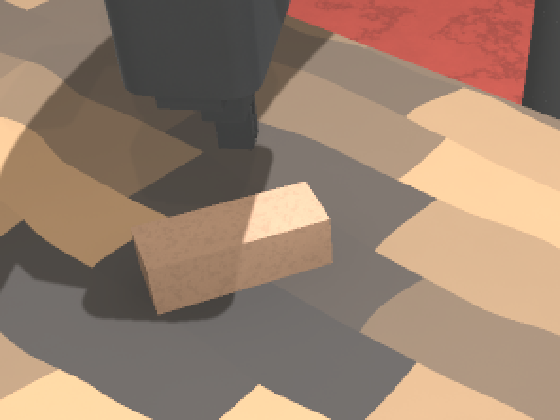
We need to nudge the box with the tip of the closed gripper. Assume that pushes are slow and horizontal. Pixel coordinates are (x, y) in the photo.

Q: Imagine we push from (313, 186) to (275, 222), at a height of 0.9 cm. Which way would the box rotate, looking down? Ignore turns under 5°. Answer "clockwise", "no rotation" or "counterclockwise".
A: clockwise
